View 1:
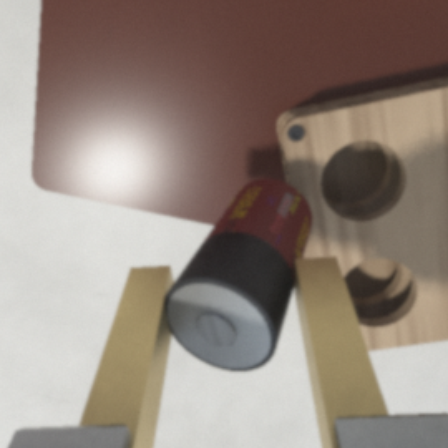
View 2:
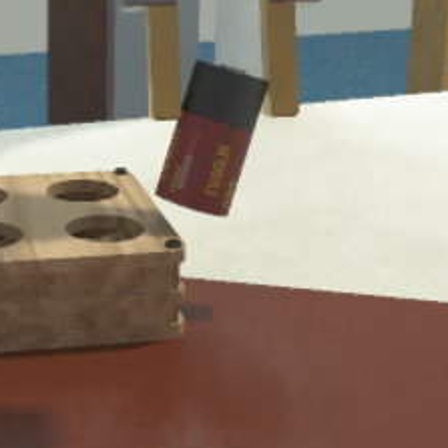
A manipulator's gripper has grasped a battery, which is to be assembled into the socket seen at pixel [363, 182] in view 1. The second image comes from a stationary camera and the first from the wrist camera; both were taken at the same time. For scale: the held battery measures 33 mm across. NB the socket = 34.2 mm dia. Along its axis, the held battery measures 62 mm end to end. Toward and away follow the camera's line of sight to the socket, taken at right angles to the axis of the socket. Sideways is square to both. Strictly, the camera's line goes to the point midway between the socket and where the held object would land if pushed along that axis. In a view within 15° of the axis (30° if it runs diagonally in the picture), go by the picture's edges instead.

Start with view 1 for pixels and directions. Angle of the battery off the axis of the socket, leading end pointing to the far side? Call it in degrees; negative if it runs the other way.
-1
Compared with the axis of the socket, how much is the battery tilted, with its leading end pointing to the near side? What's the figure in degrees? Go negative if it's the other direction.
1
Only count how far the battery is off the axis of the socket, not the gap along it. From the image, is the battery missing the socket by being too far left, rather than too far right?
Yes
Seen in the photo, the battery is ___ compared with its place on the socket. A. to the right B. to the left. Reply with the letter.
B
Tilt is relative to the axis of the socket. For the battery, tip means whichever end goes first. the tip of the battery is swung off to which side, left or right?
right
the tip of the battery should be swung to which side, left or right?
left
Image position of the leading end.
(271, 215)
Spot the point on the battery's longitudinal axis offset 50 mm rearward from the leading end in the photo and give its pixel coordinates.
(230, 300)
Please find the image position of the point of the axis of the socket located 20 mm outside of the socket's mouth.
(378, 197)
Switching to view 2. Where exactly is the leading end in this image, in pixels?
(190, 205)
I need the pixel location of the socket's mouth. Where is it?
(104, 228)
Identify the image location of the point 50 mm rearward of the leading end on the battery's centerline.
(225, 94)
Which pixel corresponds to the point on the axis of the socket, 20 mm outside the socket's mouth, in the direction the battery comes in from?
(105, 183)
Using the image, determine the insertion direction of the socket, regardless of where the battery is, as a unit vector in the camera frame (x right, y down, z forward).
[-0.01, 0.97, 0.23]
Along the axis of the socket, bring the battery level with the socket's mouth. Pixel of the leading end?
(190, 219)
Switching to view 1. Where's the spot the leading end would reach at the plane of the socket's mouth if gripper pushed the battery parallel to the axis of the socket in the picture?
(270, 209)
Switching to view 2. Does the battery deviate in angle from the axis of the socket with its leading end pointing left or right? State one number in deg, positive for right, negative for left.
-16
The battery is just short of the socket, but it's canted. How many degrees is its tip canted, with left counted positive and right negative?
+16°
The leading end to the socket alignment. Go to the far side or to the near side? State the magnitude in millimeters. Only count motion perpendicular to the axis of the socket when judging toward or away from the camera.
Near side, 14 mm
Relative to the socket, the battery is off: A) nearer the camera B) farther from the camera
B
